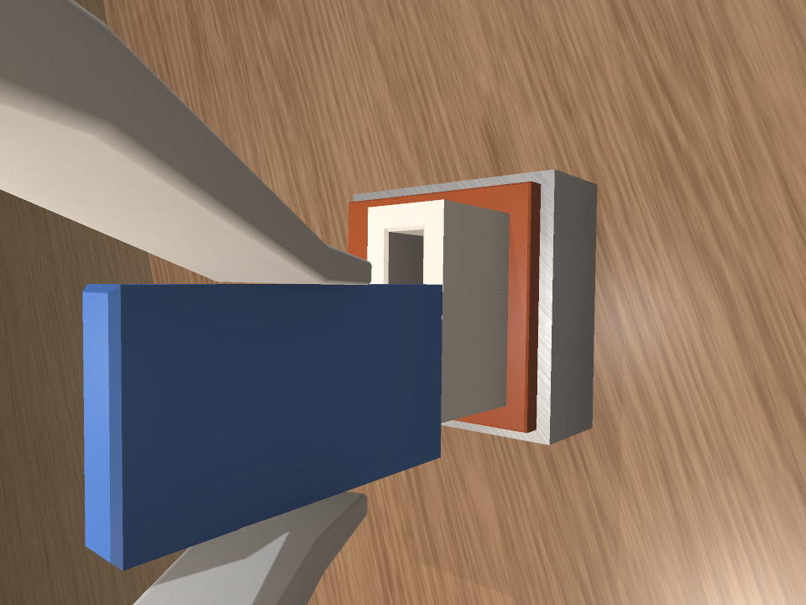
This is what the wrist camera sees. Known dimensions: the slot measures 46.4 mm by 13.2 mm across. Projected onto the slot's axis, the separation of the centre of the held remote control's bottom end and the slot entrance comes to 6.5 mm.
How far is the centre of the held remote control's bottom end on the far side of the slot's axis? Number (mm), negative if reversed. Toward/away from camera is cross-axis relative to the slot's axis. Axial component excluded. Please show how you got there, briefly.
Tip at (426,368), slot at (402,310)
Gap along the axis ≈ 6.5 mm
Pushed straight in, it lands at (440,366)
Its miss has a component of 33.6 px closer to the camera
Scale that way ≈ 2.77 px/mm
Offset = 33.6 / 2.77 = 12.1 mm
Final answer: -12.1

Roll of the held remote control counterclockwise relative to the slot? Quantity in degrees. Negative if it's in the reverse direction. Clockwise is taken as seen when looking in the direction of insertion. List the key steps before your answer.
Across its tip, its midline runs from (425,447) to (427,289)
Matched to the slot, that would run from (426,447) to (426,289)
So it's rolled about 0°
Final answer: 0

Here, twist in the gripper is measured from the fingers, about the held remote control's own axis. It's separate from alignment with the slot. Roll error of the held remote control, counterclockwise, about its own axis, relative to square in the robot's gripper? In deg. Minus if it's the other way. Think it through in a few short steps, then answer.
Across its tip, its midline runs from (425,447) to (427,289)
Square in the fingers, that would run from (425,447) to (427,289)
So it's rolled about 0°
Final answer: 0

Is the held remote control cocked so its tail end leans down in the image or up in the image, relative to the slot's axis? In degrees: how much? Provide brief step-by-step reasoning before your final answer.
Tip at (426,368)
50 mm back along its center line: (276,393)
If it were straight, that would be at (278,389)
The difference has a component of 4.0 px down in the image
At about 4.88 px/mm, that's 4.0 / 4.88 = 0.8 mm
Its tail end leans asin(0.8 / 50) = 1° that way, so its tip points up in the image
Final answer: Down, 1°

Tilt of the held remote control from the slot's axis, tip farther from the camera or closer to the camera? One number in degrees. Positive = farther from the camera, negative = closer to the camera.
-1

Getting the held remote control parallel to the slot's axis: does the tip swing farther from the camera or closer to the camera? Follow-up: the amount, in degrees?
Farther, 1°

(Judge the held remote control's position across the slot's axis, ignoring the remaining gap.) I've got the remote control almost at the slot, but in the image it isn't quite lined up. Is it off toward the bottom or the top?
bottom

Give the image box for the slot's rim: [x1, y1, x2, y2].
[384, 229, 421, 392]

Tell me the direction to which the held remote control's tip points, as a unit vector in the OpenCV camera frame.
[0.65, -0.02, 0.76]

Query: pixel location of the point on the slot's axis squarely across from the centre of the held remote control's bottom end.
(387,310)
